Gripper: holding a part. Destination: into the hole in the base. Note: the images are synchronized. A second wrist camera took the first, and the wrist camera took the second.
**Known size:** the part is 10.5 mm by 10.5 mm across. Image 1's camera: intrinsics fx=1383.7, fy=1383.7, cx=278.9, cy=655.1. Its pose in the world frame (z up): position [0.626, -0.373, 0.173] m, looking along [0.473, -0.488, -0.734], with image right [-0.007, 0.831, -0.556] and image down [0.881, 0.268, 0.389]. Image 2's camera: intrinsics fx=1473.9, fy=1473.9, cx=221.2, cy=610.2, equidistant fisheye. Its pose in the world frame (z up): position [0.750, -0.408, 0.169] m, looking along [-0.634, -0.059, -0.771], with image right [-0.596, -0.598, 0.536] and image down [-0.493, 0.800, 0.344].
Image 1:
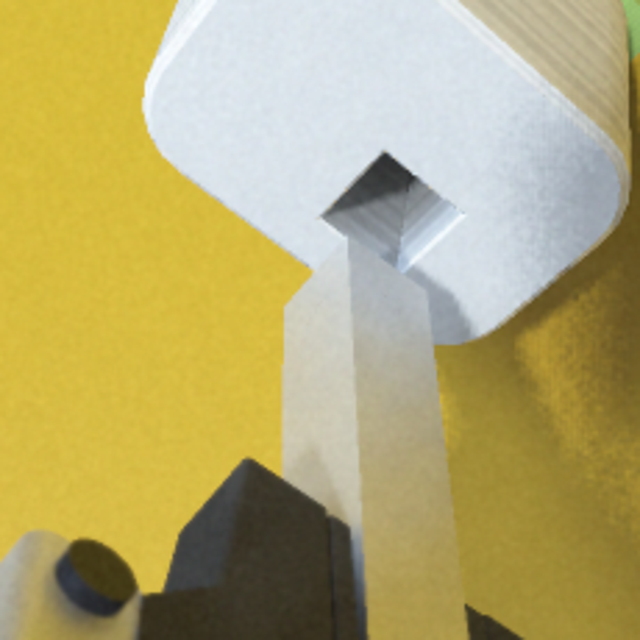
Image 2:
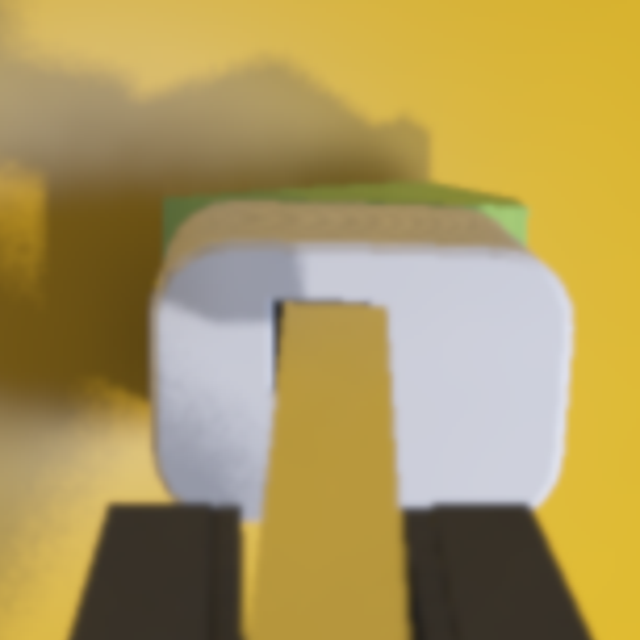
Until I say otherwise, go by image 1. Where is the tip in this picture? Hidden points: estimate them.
(354, 297)
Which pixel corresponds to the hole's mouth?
(390, 217)
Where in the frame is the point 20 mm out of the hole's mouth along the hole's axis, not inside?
(370, 335)
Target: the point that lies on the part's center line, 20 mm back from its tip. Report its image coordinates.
(361, 414)
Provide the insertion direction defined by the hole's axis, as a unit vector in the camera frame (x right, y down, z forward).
[0.15, -0.78, 0.61]
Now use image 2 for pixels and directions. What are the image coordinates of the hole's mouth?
(319, 347)
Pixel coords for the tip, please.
(335, 349)
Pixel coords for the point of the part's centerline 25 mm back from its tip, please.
(332, 455)
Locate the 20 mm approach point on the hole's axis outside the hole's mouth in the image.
(328, 393)
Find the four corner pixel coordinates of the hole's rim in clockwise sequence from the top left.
(272, 299), (369, 301), (365, 394), (270, 392)
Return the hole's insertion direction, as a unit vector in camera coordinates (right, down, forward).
[0.02, -0.40, 0.92]
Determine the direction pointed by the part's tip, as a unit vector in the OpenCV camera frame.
[0.08, -0.53, 0.84]
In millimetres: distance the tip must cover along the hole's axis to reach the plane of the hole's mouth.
12.1 mm
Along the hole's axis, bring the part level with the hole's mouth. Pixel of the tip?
(329, 323)
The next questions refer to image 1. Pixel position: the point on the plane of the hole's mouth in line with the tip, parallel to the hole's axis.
(367, 228)
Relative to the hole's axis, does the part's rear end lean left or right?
Right
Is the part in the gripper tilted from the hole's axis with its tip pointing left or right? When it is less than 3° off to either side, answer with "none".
Left
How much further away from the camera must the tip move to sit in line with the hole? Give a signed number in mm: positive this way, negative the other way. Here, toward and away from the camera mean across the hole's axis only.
-1.8
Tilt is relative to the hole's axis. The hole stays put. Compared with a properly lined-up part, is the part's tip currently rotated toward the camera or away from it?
The tip is rotated 6° away from the camera.
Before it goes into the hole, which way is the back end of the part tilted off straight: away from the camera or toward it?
The back end is tilted 6° toward the camera.
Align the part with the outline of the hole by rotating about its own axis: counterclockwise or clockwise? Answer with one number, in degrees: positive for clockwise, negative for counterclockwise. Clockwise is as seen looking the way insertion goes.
1
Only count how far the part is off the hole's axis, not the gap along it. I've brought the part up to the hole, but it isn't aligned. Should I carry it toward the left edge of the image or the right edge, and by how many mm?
The right edge, 2.2 mm
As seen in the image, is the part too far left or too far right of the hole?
Too far left
